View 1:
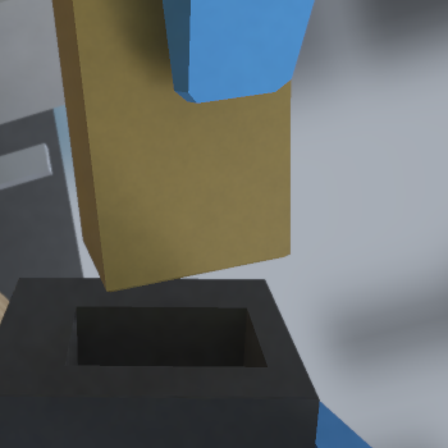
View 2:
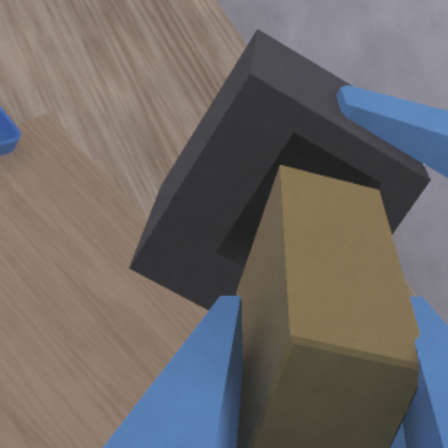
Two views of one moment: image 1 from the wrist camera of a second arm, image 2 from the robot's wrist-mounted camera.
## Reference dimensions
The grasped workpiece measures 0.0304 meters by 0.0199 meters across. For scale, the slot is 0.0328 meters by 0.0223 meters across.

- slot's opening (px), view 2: [297, 218]
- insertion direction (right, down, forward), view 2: [-0.02, -0.26, 0.97]
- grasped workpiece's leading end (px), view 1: [181, 250]
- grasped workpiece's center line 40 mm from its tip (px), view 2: [321, 391]
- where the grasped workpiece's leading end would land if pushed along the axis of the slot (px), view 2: [303, 207]
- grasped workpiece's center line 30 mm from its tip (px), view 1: [169, 74]
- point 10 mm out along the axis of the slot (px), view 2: [298, 239]
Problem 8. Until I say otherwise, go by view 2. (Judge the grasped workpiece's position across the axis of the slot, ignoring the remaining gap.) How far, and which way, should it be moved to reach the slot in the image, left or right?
1.4 mm left
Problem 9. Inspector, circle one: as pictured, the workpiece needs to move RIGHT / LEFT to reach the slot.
Left
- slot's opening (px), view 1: [163, 334]
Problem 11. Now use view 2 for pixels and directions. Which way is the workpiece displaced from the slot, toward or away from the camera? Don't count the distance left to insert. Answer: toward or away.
toward
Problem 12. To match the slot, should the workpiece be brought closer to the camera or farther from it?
Farther
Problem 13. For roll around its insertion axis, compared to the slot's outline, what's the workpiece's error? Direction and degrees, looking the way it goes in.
Counterclockwise 15°
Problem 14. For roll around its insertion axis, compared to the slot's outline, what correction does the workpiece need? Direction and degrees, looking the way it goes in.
Clockwise 15°
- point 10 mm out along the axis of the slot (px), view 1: [164, 281]
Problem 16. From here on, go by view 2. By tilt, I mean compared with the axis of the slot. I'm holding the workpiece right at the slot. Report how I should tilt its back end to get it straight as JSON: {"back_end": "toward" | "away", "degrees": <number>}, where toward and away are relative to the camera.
{"back_end": "toward", "degrees": 7}
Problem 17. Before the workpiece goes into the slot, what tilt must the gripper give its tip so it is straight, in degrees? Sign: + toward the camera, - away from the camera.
-7°
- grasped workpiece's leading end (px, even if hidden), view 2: [305, 240]
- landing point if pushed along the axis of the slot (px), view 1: [179, 333]
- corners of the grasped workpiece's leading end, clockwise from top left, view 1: [87, 244], [240, 216], [284, 257], [110, 292]
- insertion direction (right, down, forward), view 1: [0.00, 0.95, 0.31]
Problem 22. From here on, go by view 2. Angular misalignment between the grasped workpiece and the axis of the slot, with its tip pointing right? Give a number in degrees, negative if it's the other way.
-1
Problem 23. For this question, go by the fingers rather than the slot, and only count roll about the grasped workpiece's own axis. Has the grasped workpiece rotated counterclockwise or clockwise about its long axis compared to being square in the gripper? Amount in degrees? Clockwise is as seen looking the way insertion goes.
clockwise, 18 degrees
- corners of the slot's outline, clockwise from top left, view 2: [293, 132], [381, 183], [301, 299], [215, 252]
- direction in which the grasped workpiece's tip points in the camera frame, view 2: [-0.05, -0.38, 0.92]
